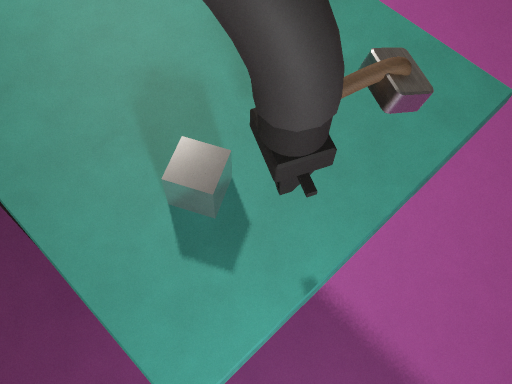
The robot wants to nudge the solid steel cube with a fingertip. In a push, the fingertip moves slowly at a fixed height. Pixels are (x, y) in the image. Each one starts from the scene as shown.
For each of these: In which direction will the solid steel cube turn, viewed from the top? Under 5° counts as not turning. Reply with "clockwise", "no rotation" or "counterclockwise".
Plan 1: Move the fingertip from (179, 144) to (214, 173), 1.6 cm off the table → clockwise
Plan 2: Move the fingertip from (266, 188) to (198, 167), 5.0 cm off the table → no rotation
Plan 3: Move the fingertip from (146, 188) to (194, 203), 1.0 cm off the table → counterclockwise
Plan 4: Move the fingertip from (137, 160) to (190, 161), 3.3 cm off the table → clockwise
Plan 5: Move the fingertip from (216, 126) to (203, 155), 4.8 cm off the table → no rotation
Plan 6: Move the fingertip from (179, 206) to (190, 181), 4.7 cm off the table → no rotation
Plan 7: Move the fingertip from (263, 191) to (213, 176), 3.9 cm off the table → no rotation
